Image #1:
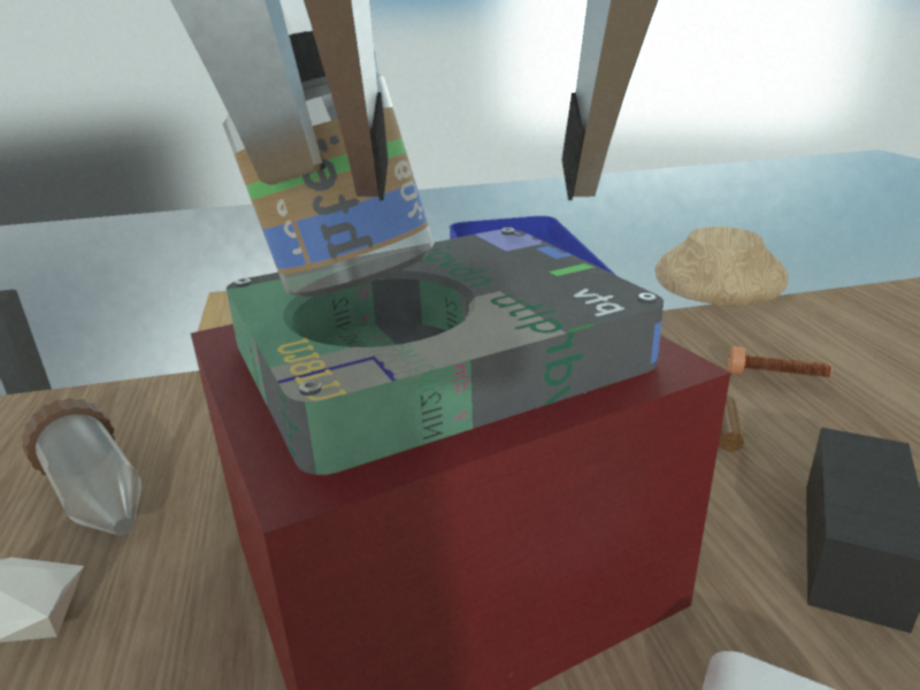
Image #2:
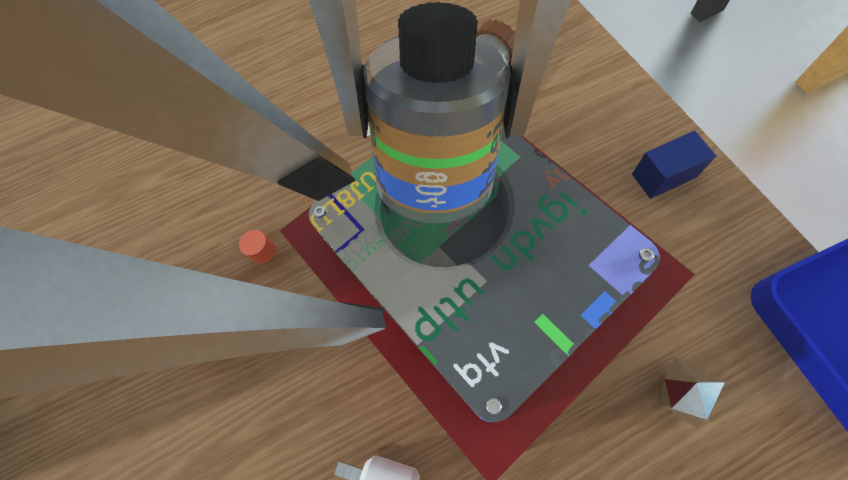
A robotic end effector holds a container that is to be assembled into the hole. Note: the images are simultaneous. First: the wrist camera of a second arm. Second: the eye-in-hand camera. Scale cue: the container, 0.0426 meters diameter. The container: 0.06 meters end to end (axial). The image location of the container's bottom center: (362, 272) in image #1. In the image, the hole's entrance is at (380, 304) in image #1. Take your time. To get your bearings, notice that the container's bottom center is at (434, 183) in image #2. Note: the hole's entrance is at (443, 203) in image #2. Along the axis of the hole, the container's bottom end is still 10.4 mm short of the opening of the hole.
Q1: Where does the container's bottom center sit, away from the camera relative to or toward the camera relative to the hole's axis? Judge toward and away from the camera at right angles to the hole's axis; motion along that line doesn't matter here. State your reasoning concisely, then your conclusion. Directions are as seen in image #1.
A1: Image #1: bottom at (362, 272), hole at (380, 304)
Image #2: bottom at (434, 183), hole at (443, 203)
Let g be the gap along the axis, d the offset away from image #1's camera, and s the offset to the right in image #1
s ≈ -4.2 mm
In image #1 it looks 9.1 mm out along the axis: 0.92 g + 0.39 d = 9.1
In image #2 it looks -2.4 mm across the axis (right is positive): 0.95 d + 0.3 s = -2.4
Solving: g = 10.4 mm, d = -1.2 mm
=> Toward

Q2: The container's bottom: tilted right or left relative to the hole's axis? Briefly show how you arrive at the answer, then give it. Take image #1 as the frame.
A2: Bottom at (362, 272)
30 mm back along its center line: (325, 164)
If it were straight, that would be at (350, 162)
The difference has a component of 25.8 px left
At about 3.89 px/mm, that's 25.8 / 3.89 = 6.6 mm
Its upper end leans asin(6.6 / 30) = 13° that way, so its bottom points right
=> Right

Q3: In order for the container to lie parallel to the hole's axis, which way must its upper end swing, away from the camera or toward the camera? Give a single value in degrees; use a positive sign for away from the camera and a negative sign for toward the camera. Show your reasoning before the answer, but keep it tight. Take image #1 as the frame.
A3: If it were straight, the container would be seen about 70° from end-on
It's seen about 82° from end-on
Its upper end leans 82 - 70 = 12° away from the camera, so its bottom points toward the camera
=> -12
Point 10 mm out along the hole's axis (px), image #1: (377, 271)
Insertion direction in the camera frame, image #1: [0.03, 0.89, 0.45]
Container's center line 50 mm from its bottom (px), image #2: (437, 56)
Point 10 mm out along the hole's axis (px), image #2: (441, 191)
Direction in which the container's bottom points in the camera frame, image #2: [0.00, 0.63, 0.78]
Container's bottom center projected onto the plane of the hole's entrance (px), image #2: (436, 196)
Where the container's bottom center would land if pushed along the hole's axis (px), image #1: (366, 307)
